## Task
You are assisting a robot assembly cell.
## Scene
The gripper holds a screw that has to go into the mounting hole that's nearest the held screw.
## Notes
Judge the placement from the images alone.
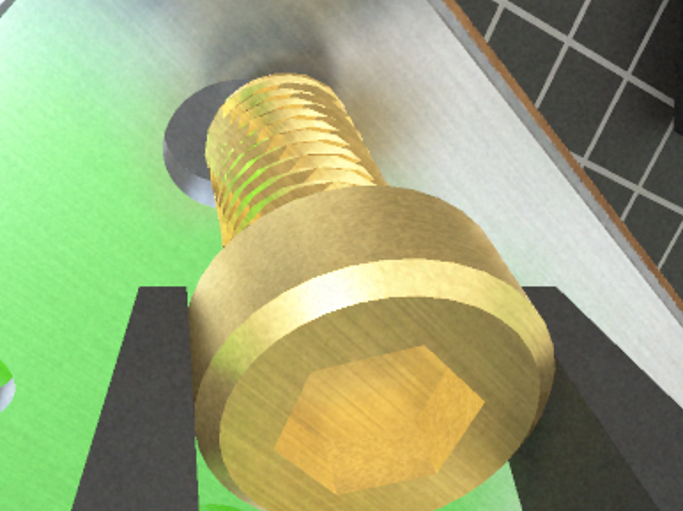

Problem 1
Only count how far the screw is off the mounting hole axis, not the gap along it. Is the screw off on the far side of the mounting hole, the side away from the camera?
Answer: No
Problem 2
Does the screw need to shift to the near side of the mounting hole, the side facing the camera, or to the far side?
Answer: far
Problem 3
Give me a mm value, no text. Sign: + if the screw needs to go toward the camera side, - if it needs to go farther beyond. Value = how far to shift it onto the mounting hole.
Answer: -2
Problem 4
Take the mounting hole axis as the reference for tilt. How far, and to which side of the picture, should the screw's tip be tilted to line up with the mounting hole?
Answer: 4° to the right
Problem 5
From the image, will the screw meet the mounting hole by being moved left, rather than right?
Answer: Yes
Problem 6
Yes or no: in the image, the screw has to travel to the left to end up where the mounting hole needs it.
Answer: Yes
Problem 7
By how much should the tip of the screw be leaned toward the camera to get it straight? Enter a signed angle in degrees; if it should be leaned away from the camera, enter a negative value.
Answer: 4°
